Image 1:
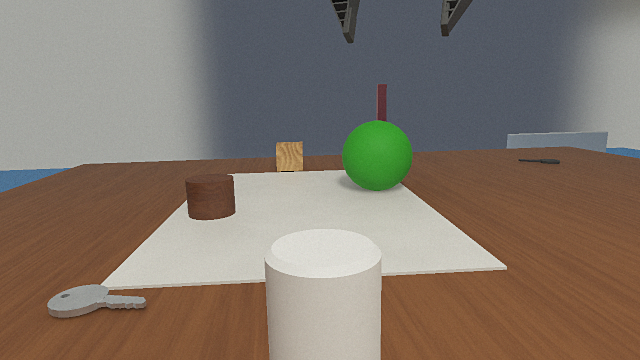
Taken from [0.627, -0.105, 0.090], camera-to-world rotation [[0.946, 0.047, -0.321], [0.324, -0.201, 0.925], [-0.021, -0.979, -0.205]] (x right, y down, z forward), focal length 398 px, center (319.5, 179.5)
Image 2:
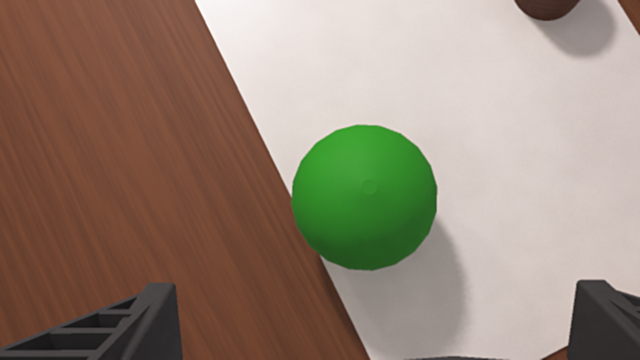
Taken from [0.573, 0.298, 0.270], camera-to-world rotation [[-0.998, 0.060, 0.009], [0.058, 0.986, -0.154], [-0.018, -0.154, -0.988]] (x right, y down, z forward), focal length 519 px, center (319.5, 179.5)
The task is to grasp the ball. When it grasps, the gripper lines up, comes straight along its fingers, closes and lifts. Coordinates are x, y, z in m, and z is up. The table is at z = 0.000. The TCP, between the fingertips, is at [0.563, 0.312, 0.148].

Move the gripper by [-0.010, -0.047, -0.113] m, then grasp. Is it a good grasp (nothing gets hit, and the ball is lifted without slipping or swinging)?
Yes

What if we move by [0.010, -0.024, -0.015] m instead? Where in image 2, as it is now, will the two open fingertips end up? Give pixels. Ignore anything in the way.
[157, 225] and [494, 222]

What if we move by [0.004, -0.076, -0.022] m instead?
[182, 47] and [486, 43]

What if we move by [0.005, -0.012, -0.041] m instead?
[200, 268] and [487, 266]

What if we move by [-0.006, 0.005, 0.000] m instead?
[205, 344] and [598, 342]

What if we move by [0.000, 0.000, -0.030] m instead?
[209, 309] and [522, 307]

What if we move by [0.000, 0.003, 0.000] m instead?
[180, 336] and [572, 334]
